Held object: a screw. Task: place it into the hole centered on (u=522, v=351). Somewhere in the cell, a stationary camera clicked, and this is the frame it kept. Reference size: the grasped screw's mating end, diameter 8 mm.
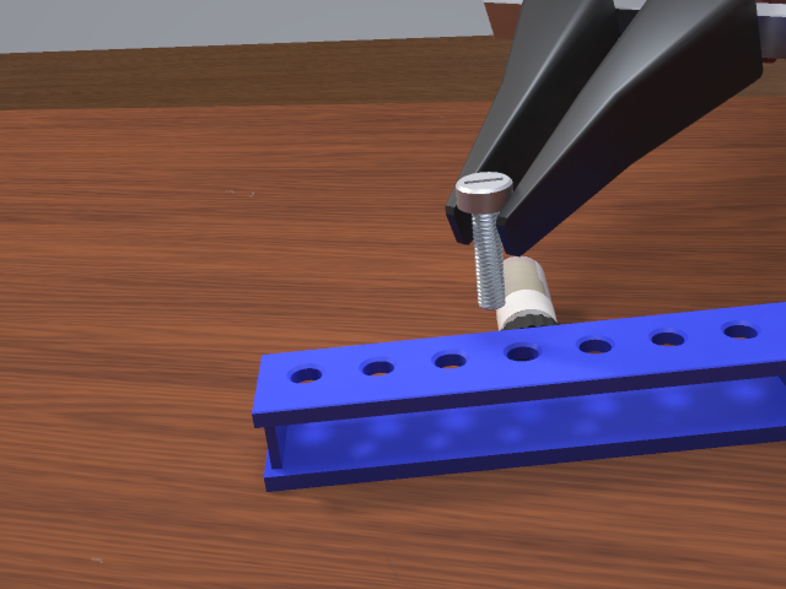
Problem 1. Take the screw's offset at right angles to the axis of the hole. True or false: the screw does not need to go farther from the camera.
True
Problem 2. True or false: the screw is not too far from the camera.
False
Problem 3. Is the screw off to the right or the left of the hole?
It's off to the left.
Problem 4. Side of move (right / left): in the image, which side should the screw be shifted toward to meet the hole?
Right
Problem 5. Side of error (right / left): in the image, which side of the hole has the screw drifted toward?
Left
